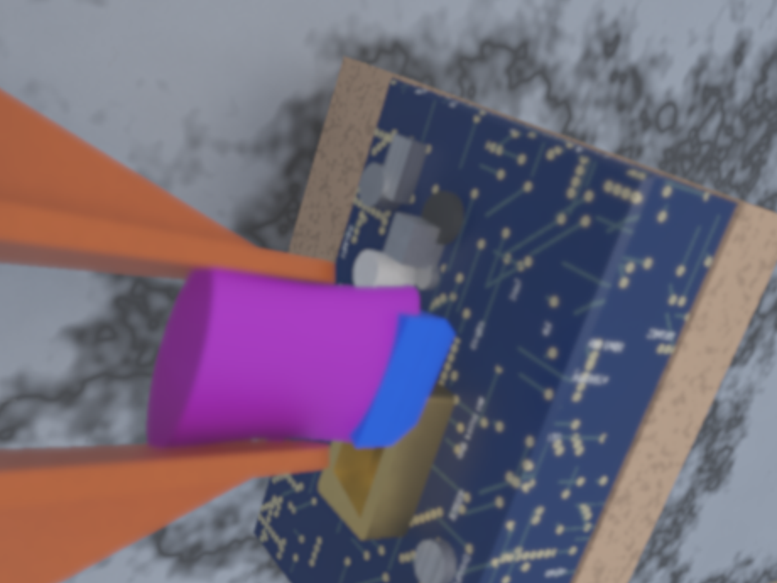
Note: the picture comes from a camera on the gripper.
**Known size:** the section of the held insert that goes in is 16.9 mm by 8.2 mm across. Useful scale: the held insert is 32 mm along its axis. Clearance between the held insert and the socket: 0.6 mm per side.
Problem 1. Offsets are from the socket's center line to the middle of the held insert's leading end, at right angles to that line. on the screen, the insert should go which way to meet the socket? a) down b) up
a
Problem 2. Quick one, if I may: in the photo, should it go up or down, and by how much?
Down, 10.4 mm
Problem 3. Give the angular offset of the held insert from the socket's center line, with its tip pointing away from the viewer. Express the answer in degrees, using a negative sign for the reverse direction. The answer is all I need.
+5.1
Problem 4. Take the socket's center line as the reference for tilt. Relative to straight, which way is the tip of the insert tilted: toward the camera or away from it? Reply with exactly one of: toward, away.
away
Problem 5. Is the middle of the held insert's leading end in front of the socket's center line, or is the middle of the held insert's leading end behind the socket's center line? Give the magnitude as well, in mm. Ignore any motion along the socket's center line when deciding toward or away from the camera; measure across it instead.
in front, 19.0 mm
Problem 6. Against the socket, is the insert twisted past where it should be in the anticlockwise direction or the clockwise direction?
clockwise
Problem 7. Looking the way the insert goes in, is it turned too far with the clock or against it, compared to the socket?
With it
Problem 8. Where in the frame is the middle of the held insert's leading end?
(420, 367)
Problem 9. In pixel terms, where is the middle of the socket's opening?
(362, 445)
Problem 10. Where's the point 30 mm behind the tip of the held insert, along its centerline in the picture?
(197, 361)
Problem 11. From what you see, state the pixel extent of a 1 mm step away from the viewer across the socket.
4.1
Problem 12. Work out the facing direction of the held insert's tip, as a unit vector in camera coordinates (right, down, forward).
[0.71, 0.01, 0.71]
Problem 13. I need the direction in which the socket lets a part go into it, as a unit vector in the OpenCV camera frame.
[0.77, 0.06, 0.64]
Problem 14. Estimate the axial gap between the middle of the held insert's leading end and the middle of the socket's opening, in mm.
5.5 mm
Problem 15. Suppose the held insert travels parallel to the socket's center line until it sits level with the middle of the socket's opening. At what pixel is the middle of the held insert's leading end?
(453, 369)
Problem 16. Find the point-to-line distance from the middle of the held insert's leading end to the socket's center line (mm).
21.6 mm
